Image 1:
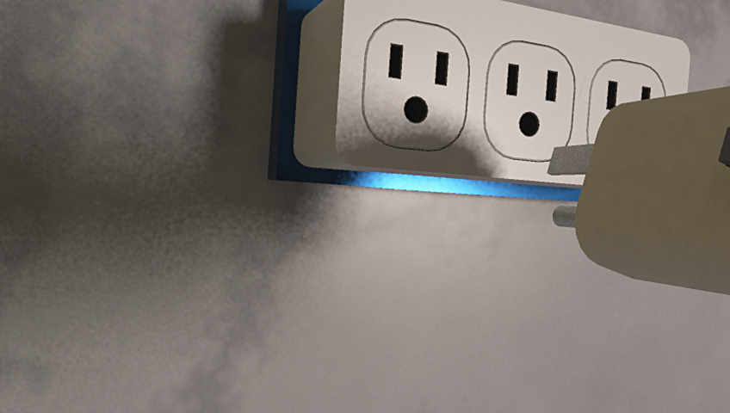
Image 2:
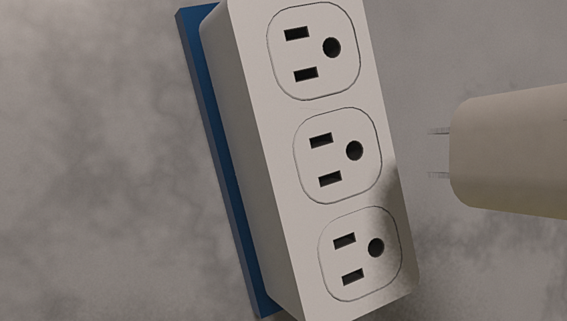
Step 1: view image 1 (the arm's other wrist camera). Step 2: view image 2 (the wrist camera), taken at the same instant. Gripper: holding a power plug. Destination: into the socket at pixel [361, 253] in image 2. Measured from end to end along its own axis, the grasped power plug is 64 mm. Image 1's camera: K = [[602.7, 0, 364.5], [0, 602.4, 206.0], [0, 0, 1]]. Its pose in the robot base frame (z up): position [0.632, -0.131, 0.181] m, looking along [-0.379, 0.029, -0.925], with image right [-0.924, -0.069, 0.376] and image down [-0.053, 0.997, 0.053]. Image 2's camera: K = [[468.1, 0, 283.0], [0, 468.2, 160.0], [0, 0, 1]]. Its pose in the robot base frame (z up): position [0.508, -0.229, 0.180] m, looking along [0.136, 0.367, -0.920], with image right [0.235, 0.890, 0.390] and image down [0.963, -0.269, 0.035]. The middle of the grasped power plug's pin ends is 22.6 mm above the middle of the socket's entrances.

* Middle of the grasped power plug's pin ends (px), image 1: (565,191)
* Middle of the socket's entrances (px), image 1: (417,85)
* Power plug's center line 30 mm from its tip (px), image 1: (681,192)
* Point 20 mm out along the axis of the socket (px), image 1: (460,73)
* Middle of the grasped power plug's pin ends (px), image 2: (448,153)
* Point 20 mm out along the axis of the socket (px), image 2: (398,268)
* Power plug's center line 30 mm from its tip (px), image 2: (533,152)
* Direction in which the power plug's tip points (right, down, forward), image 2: [-0.36, -0.01, 0.93]
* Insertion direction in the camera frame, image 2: [-0.39, -0.03, 0.92]
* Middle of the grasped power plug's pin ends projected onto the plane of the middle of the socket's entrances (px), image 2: (401,152)
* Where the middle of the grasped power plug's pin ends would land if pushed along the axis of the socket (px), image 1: (507,189)
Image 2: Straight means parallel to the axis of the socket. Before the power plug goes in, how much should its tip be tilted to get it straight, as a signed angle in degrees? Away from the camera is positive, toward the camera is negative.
-2.3°
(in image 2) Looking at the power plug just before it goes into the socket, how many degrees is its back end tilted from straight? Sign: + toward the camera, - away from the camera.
+2.3°
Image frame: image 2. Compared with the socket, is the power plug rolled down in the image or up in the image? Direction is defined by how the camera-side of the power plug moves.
Up
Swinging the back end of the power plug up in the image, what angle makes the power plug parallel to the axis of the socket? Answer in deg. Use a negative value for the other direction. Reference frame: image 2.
-1.1
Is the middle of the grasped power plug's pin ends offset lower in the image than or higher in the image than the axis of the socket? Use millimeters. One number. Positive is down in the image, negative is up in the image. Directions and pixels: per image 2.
-36.3
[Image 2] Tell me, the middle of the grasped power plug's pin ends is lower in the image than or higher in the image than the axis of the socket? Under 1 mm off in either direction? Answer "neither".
Higher
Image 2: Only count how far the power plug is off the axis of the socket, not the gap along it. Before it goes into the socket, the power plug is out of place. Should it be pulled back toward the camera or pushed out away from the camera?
Pulled back
